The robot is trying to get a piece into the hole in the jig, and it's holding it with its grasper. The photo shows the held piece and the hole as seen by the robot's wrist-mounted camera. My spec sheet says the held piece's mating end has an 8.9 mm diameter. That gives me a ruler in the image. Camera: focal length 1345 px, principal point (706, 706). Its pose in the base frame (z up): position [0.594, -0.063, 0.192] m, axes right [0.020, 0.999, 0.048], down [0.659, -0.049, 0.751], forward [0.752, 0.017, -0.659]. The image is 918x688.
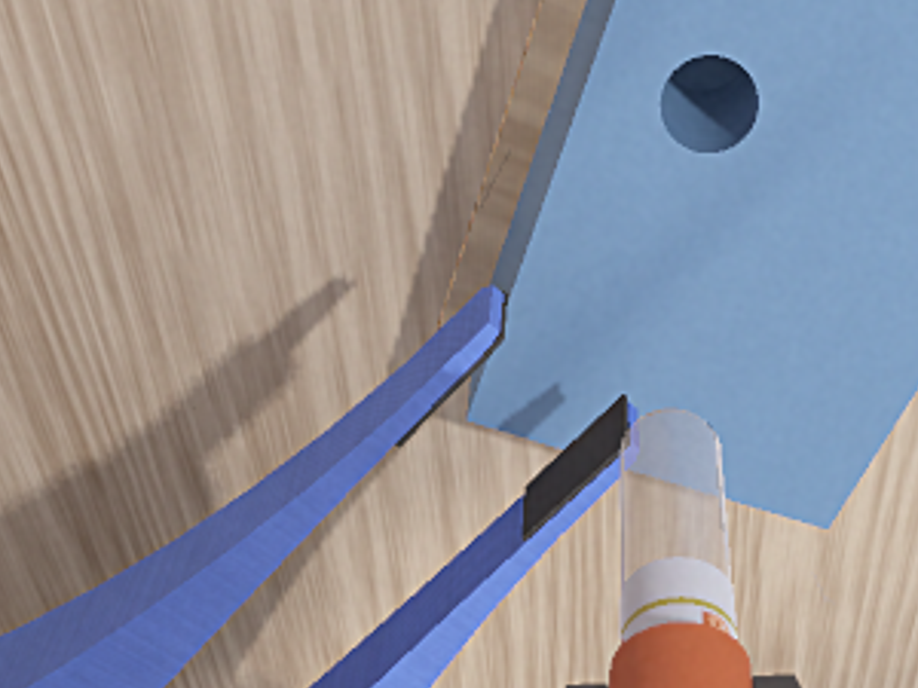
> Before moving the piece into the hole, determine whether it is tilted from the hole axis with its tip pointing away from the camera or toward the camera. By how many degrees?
Away, 0.1°

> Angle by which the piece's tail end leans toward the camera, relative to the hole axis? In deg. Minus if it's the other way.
0.1

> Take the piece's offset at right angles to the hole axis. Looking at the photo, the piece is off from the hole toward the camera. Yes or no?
Yes

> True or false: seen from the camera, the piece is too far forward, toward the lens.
True

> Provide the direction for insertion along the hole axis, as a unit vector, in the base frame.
[0.00, 0.00, -1.00]

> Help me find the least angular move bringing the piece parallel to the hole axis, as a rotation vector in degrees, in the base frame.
[0, 0, 0]

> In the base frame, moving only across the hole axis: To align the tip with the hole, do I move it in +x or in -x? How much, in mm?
+x, 0.6 mm

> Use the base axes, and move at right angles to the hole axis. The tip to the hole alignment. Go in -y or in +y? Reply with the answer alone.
+y

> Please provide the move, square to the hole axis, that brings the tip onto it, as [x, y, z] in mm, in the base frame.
[0.6, 6.8, 0.0]

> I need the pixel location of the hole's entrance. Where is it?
(709, 105)

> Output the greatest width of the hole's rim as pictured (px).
100 px

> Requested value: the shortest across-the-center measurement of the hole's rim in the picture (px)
97 px

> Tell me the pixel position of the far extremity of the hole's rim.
(712, 153)

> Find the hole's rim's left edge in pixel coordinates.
(660, 109)

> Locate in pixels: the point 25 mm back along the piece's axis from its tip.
(679, 649)

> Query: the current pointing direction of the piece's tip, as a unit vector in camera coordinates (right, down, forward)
[-0.05, -0.75, 0.66]

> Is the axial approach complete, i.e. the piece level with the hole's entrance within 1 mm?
No

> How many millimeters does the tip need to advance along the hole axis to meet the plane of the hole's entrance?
66.6 mm

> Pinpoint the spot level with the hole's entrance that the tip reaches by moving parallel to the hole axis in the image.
(653, 103)
